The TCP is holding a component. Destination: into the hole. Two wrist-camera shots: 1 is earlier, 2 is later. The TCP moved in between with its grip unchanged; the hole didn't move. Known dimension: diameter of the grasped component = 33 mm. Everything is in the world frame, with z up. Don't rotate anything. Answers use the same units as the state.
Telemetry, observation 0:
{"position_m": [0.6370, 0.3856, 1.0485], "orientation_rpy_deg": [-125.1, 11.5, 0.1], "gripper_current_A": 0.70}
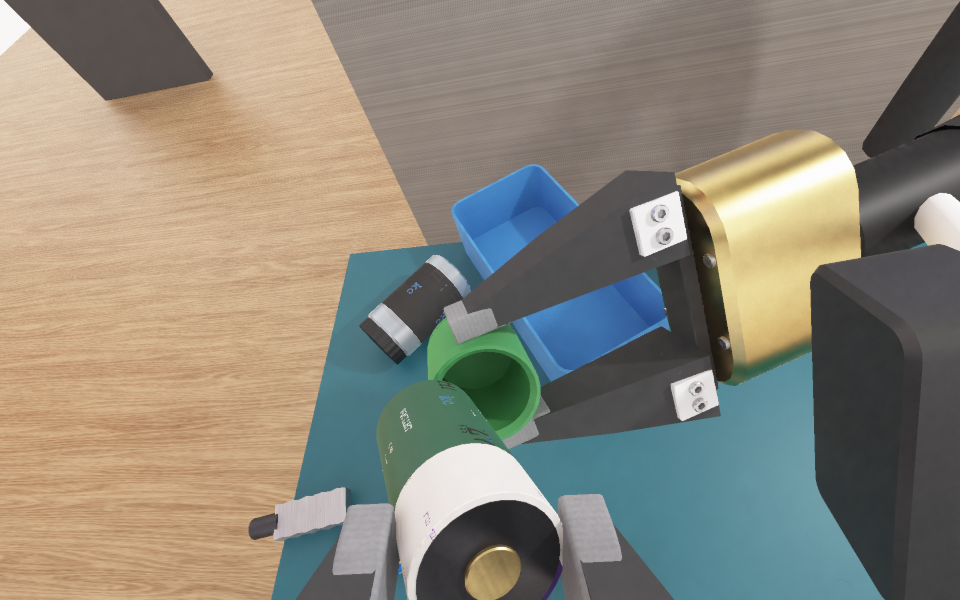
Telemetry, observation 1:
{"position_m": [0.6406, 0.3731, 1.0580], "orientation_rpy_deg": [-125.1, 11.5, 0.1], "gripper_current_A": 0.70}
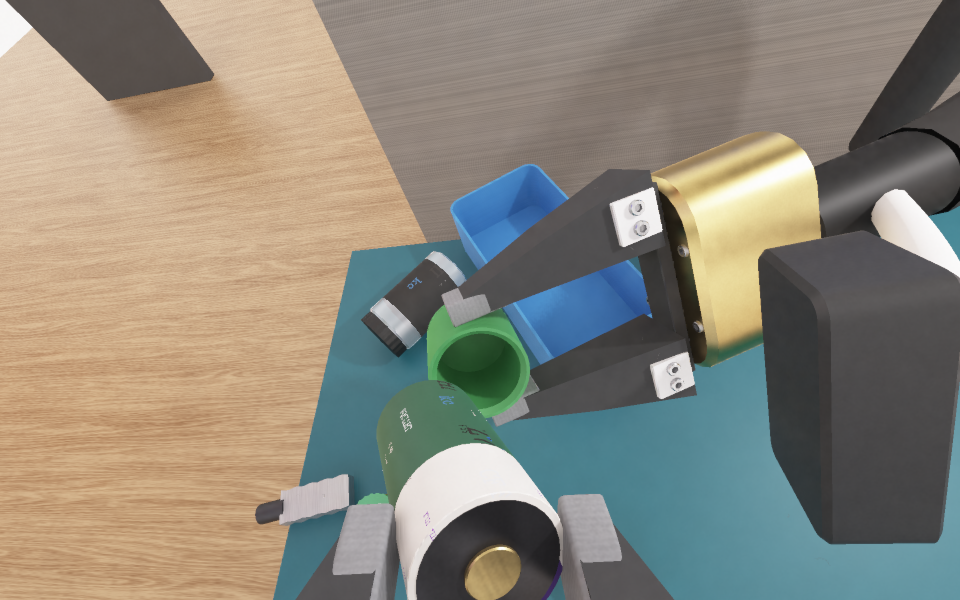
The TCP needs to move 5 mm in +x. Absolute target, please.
[0.6456, 0.3731, 1.0580]

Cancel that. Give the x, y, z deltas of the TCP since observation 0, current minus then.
[0.0036, -0.0125, 0.0095]

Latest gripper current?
0.70 A
